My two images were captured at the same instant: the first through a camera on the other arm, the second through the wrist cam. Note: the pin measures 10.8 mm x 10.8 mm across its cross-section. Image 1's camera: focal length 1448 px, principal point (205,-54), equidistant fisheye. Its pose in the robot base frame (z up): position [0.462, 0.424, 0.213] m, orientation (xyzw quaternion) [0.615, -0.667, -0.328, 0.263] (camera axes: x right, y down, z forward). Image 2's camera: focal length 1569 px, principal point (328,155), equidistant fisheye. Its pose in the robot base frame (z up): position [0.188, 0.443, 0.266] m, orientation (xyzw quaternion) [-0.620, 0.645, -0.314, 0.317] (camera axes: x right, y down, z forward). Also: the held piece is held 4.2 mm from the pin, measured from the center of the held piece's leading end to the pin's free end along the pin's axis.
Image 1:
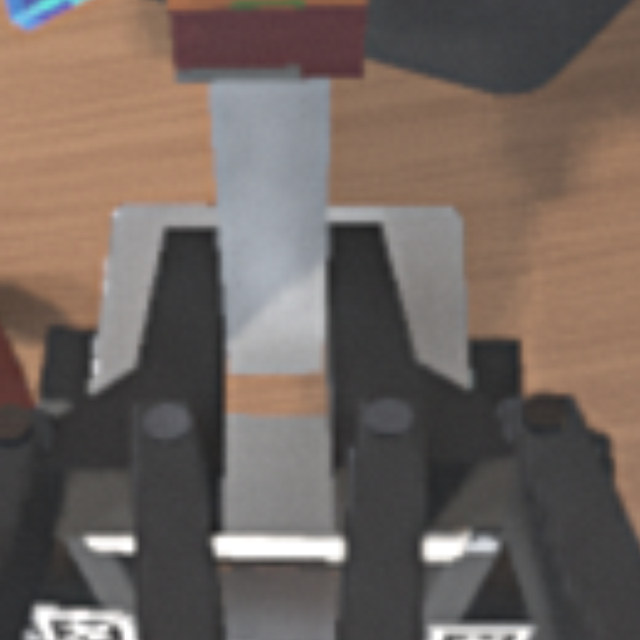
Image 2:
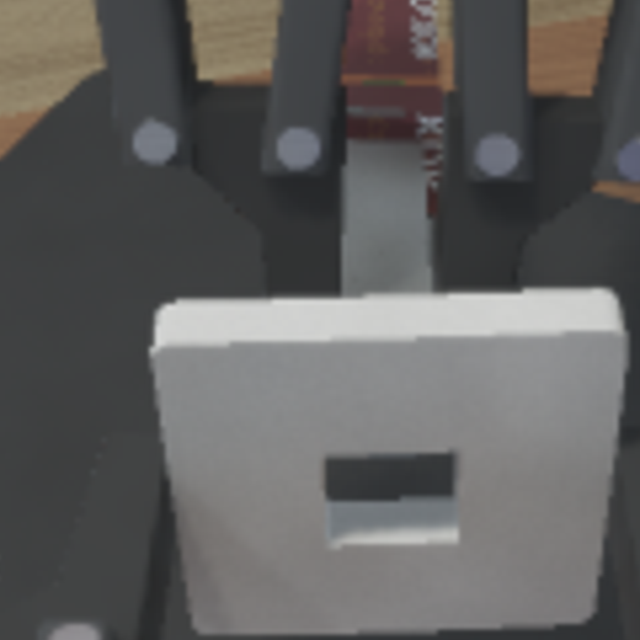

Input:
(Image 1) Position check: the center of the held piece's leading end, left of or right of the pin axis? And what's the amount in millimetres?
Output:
right, 0.6 mm
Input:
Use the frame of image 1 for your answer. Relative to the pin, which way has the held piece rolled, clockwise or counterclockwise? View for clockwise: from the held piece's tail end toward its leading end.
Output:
counterclockwise
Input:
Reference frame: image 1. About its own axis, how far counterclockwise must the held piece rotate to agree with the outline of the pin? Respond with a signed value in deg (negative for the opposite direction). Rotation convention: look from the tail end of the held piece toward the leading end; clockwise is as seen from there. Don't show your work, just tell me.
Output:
-4
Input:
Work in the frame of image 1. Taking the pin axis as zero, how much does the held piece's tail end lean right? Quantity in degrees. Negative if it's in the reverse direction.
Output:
2
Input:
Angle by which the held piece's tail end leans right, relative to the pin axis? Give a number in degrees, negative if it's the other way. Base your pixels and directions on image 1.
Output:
2
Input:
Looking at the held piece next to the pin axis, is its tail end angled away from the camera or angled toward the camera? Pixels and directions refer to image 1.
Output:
away
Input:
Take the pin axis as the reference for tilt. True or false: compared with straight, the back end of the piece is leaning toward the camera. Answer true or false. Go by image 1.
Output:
false
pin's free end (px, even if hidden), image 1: (275,343)
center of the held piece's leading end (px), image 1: (280,362)
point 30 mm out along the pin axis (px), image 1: (277,455)
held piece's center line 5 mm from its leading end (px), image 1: (281,380)
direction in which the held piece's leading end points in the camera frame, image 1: [-0.08, -0.67, -0.74]
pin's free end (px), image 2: (384,433)
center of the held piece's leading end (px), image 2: (390,456)
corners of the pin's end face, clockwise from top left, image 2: (354,408), (417,410), (413,457), (352,455)
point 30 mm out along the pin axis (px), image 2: (386,638)
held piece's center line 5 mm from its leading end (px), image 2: (391,490)
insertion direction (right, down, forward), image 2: [0.02, -0.51, 0.86]
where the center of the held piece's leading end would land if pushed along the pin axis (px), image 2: (390,431)
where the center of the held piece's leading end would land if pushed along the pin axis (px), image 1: (280,345)
